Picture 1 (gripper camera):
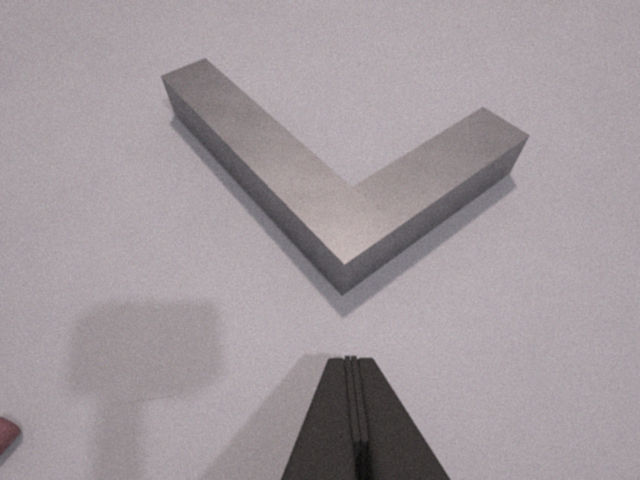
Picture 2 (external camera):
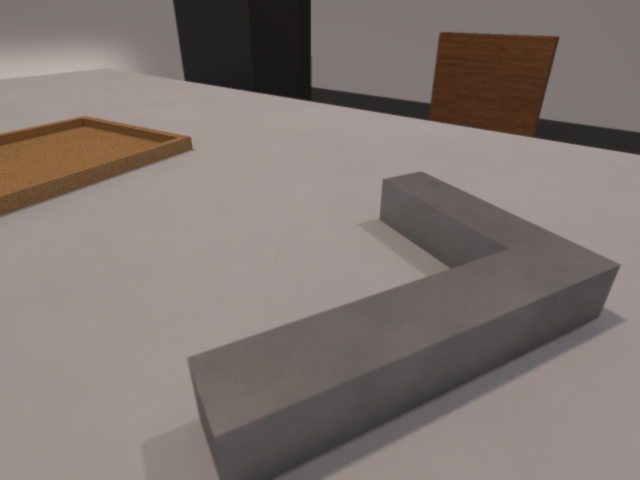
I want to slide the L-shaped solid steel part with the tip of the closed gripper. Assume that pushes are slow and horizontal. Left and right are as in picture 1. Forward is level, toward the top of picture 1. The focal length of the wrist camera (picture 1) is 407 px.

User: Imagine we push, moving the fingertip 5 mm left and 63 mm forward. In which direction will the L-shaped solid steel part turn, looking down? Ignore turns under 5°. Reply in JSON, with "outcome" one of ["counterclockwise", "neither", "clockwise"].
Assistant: {"outcome": "neither"}

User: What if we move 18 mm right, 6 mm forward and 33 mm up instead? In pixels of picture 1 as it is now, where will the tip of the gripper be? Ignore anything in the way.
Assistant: (423, 311)

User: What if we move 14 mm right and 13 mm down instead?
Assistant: (387, 386)

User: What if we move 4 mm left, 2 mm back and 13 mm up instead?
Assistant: (337, 368)

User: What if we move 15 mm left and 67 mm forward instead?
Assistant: (307, 213)

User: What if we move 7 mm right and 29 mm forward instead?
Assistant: (365, 293)

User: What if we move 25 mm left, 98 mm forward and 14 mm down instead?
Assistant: (288, 181)
